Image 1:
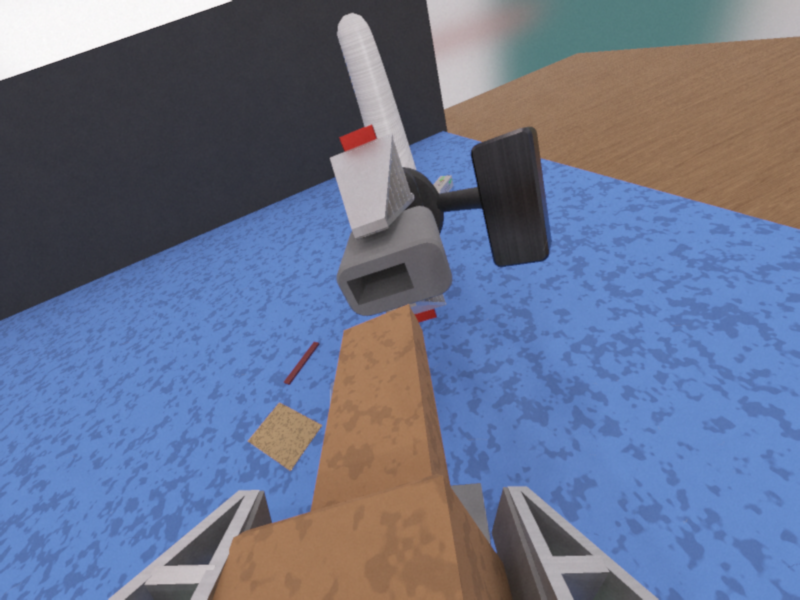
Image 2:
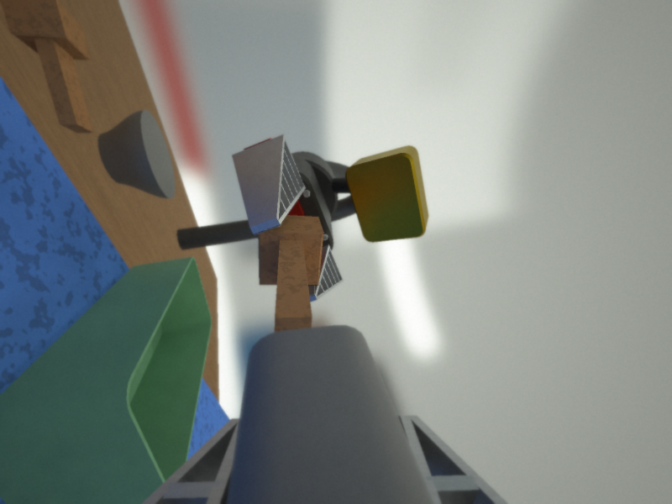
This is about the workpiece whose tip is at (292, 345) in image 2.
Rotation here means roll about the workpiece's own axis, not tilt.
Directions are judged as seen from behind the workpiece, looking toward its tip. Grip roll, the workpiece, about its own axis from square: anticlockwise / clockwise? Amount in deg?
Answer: Anticlockwise, 26 degrees
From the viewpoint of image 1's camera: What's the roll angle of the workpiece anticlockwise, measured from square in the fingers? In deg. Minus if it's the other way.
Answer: +26
